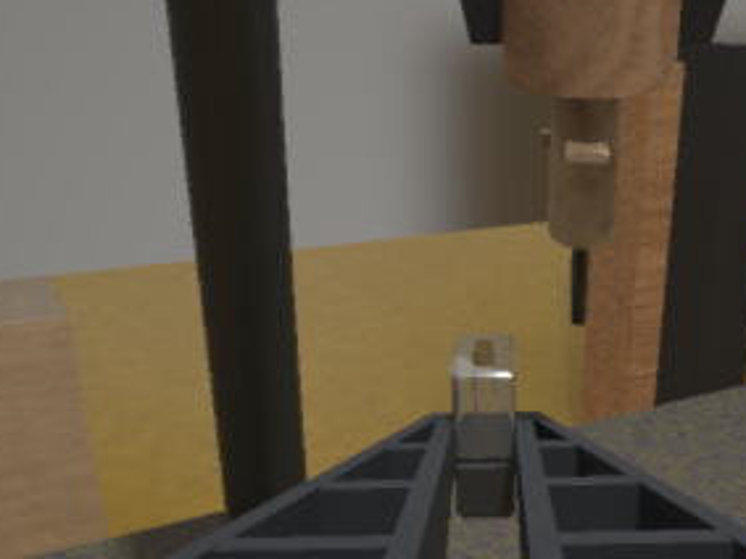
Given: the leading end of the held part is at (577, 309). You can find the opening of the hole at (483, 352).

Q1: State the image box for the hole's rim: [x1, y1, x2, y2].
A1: [472, 339, 493, 367]

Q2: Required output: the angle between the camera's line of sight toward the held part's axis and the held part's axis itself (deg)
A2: 66 degrees

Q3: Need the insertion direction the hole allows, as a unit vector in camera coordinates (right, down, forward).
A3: [0.01, 0.92, 0.39]

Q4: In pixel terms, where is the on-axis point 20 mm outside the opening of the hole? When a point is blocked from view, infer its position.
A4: (480, 219)

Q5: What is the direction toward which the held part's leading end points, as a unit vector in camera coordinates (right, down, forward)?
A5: [0.00, 0.86, 0.50]

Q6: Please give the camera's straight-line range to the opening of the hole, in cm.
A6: 13.8 cm

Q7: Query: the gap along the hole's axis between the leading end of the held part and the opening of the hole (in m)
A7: 0.0076 m

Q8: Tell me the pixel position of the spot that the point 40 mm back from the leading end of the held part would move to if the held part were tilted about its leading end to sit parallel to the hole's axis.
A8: (583, 6)

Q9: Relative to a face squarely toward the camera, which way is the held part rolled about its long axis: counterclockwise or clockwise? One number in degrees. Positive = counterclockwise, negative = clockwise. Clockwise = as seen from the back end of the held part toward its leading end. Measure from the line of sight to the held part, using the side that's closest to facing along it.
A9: 2

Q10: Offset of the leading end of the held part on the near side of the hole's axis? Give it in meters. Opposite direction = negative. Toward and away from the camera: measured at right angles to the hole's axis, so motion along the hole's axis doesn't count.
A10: 0.0027

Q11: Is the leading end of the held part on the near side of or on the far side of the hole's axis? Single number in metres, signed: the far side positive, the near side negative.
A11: -0.0027

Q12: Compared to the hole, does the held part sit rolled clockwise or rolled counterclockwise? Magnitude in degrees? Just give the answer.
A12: Clockwise, 4 degrees

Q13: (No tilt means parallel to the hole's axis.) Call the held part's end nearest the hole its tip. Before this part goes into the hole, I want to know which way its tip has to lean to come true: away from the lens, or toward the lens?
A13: Toward the lens

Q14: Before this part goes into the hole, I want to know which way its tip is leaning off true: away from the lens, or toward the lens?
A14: Away from the lens
